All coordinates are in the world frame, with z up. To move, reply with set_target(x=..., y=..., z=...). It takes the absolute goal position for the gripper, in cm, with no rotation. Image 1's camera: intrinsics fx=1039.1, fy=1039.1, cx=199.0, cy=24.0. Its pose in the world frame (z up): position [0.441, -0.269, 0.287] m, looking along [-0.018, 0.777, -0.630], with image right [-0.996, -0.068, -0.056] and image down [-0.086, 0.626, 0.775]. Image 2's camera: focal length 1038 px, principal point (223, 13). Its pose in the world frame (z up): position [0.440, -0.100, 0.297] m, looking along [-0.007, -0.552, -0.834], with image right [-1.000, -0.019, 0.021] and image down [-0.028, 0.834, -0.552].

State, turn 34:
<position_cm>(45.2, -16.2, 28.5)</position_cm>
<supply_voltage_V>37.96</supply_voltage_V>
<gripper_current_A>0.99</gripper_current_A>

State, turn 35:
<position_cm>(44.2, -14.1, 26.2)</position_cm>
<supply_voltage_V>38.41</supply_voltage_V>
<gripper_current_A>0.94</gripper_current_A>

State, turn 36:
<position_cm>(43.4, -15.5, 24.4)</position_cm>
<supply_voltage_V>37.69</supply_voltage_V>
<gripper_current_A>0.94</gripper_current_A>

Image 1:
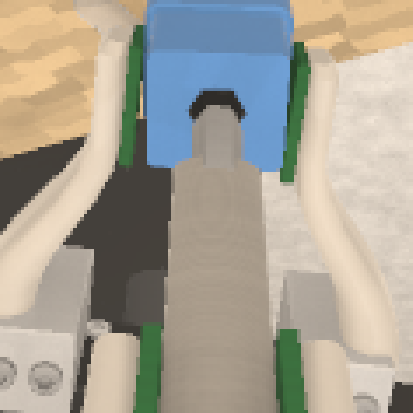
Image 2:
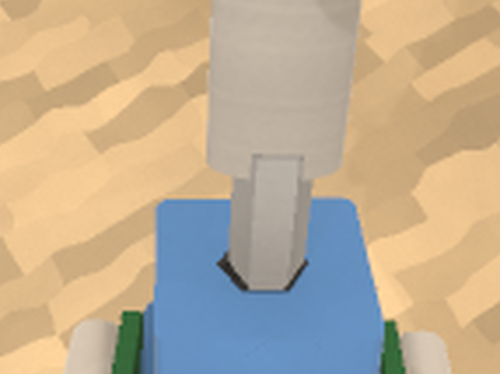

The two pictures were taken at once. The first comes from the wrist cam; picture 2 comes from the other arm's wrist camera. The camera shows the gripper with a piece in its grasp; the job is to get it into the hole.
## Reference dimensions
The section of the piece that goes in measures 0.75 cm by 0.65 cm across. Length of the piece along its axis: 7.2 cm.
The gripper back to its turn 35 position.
set_target(x=44.2, y=-14.1, z=26.2)
